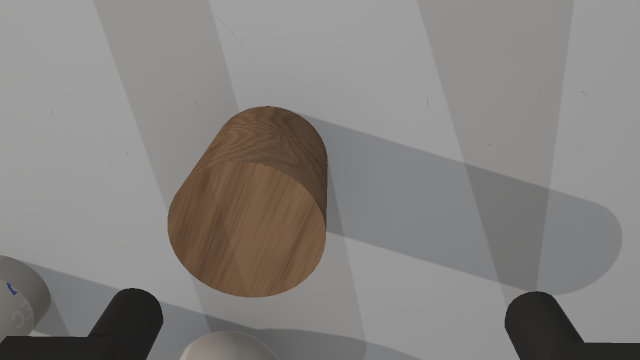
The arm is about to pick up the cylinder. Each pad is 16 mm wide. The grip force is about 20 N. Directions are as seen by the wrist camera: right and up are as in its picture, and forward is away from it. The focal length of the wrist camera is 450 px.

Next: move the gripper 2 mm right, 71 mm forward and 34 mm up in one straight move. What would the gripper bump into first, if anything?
The cylinder

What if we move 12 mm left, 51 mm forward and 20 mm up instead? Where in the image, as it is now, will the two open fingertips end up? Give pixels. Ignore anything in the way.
(179, 219) and (417, 220)

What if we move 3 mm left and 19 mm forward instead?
(173, 293) and (468, 296)
